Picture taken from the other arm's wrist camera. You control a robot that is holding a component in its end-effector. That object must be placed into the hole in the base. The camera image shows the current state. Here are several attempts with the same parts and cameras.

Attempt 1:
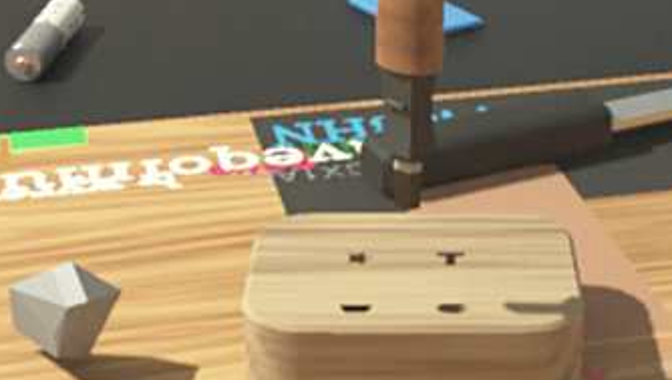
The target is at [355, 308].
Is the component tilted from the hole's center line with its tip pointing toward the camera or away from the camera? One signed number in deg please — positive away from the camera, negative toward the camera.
-1

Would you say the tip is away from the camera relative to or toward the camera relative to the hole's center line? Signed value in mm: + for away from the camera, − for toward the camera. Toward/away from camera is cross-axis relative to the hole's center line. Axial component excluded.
1.0
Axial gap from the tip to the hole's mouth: 19.9 mm

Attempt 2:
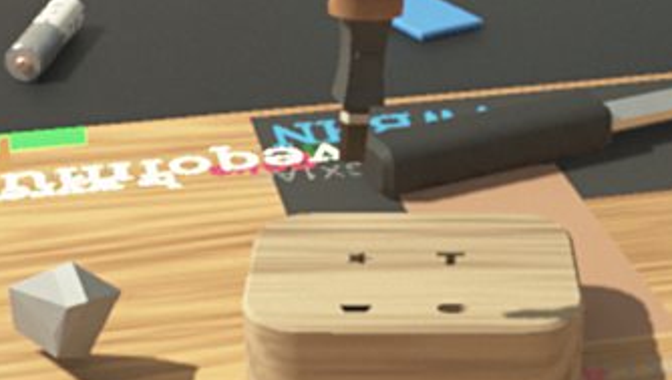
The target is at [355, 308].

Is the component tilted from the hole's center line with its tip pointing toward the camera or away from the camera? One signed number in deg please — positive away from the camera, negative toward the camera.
-3

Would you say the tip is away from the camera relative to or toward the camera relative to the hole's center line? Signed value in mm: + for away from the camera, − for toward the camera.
0.0
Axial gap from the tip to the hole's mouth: 29.3 mm

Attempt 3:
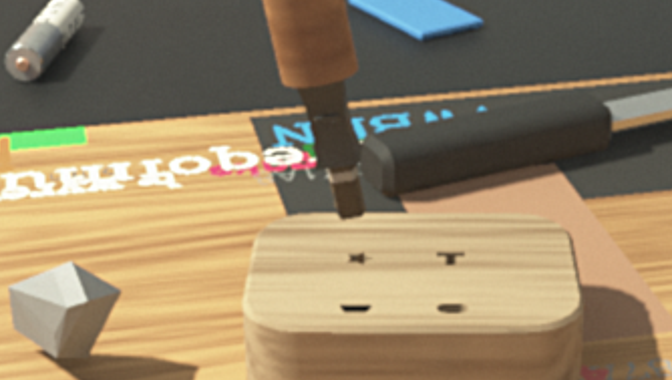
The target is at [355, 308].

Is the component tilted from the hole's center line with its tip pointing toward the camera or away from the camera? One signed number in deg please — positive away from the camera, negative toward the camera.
1

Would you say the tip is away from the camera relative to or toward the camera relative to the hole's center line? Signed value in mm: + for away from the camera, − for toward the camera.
-7.8
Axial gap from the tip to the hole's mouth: 22.4 mm

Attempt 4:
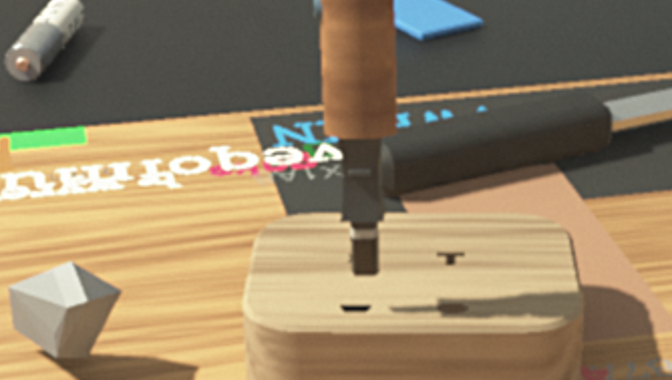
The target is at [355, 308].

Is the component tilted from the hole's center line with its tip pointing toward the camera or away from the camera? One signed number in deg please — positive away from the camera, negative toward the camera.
-8

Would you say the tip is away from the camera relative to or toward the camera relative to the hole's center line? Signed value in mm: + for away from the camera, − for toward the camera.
-0.2
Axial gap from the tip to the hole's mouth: 7.0 mm

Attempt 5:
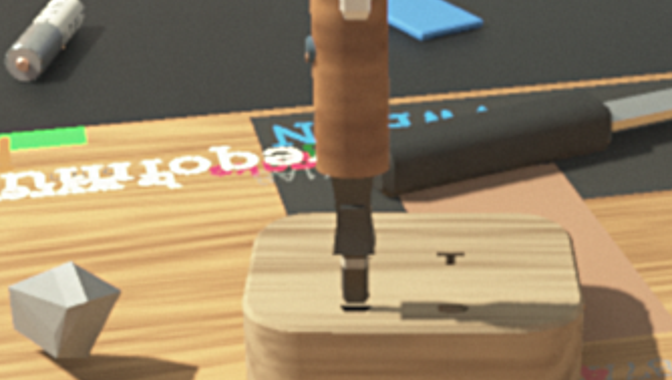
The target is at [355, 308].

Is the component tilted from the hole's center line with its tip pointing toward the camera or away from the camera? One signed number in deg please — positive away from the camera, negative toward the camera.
0

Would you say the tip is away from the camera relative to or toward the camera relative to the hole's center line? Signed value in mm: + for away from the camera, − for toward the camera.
0.0
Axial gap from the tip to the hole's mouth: 1.6 mm

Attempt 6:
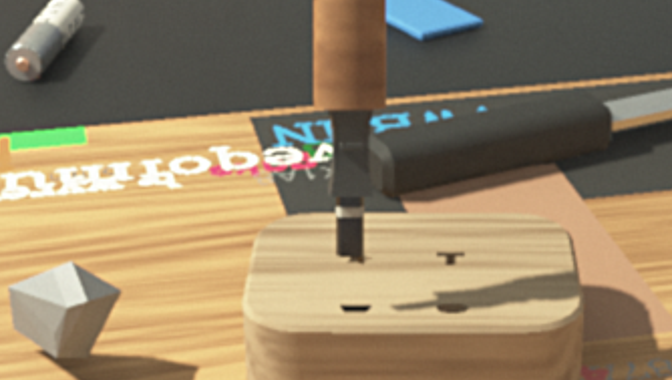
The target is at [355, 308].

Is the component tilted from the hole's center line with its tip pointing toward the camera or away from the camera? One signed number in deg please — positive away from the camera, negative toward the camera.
-19

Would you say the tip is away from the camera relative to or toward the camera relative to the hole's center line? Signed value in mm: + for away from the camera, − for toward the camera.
0.9
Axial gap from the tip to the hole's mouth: 10.2 mm
